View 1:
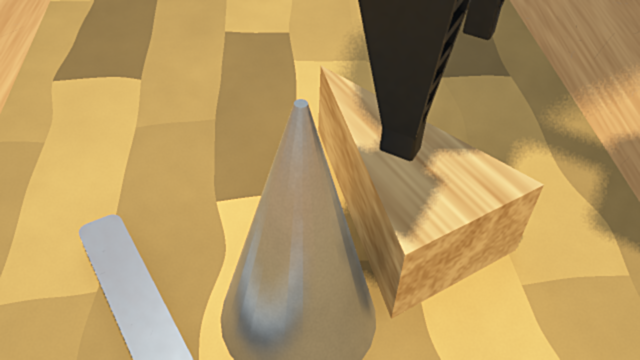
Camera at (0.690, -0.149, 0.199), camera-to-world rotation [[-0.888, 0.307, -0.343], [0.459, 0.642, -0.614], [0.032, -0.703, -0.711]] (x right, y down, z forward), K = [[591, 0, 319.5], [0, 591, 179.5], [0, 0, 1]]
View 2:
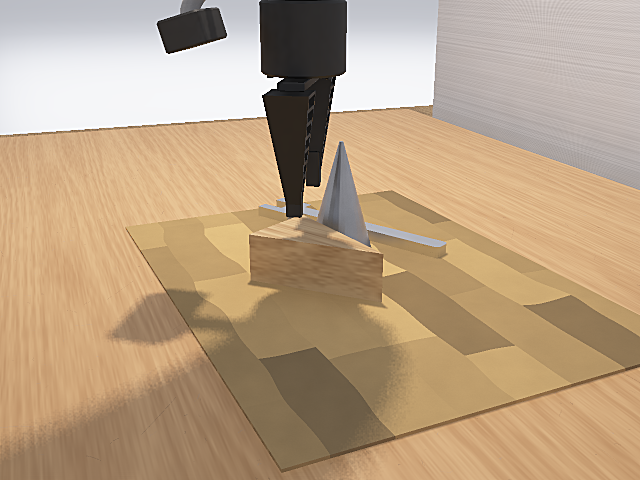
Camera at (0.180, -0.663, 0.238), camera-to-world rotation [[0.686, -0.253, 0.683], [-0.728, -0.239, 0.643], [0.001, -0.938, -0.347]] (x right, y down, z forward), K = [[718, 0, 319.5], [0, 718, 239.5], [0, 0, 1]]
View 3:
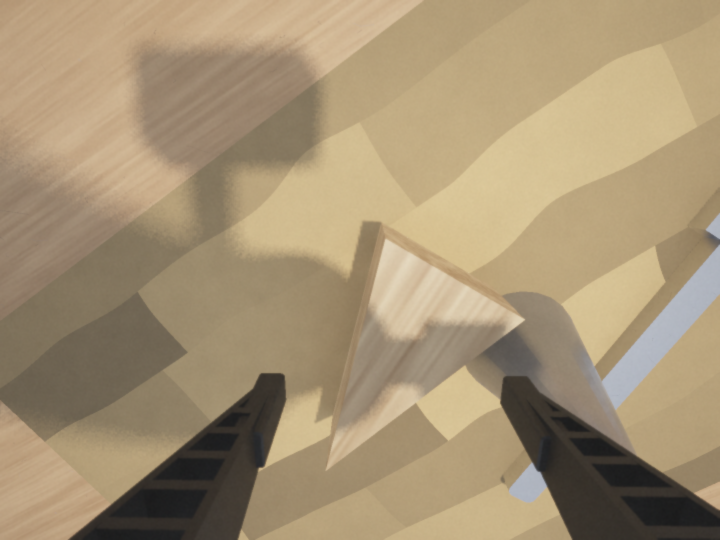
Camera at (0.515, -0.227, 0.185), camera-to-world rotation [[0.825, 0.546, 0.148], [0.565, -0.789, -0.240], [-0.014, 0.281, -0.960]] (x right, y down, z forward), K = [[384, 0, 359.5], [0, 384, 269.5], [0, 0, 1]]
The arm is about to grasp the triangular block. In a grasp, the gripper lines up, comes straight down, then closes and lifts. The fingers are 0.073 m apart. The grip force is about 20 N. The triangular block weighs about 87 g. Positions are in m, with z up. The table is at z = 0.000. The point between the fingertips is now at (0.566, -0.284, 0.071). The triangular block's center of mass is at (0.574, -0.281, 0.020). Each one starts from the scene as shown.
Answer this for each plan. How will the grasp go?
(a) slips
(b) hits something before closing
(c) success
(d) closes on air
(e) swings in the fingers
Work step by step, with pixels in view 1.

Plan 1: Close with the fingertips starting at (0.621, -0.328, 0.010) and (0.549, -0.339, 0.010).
Open fingertips: (261, 171) and (384, 114)
Their height above the table: 0.010 m
Way in: clear.
The fingers overlap it by 0.030 m from their tips.
Width at the pads: 0.013 m
Once gripped, the pads press on it about 15° from head-on.
Weight: about 87 g
Center of mass: (409, 192), 0.054 m horizontally from the middle of where it's gripped
The pads can hold that.
Answer: c

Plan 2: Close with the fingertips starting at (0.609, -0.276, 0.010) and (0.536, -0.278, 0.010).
Open fingertips: (341, 245) and (480, 185)
Their height above the table: 0.010 m
Way in: a finger hits the steel cone at (331, 230).
Answer: b

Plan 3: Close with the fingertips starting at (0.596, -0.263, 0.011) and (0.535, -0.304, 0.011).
Open fingertips: (385, 253) and (447, 147)
Their height above the table: 0.011 m
Way in: a finger hits the triangular block at (405, 213).
Answer: b

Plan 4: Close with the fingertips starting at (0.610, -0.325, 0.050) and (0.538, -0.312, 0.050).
Open fingertips: (286, 99) and (448, 73)
Their height above the table: 0.050 m
Way in: clear.
Between the pads: nothing. They close 0.009 m short of it.
Answer: d

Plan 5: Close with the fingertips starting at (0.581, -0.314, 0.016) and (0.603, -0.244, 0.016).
Open fingertips: (354, 156) and (397, 290)
Their height above the table: 0.016 m
Way in: a finger hits the triangular block at (346, 114).
Answer: b
